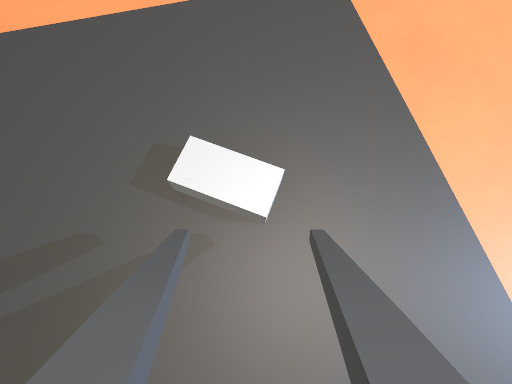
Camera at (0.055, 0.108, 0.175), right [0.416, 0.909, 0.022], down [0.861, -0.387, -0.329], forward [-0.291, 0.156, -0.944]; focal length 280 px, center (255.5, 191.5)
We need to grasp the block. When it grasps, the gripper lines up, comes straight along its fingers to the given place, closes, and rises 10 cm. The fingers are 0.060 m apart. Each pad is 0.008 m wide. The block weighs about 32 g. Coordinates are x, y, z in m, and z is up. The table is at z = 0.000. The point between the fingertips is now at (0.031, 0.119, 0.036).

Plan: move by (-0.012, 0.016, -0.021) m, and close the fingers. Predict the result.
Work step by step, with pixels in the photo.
Open fingertips: (214, 210) and (316, 211)
Their height above the table: 0.015 m
Way in: clear.
The fingers overlap it by 0.004 m from their tips.
They meet a corner or a slope.
That's too steep for friction to hold.
Answer: It slips out as the fingers close.

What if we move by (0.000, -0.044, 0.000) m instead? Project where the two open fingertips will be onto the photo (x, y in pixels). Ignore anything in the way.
(101, 272) and (228, 272)

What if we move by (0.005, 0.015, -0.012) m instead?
(222, 235) and (333, 235)

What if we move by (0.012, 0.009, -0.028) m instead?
(220, 255) and (322, 254)

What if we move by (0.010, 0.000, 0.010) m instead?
(192, 250) and (324, 250)
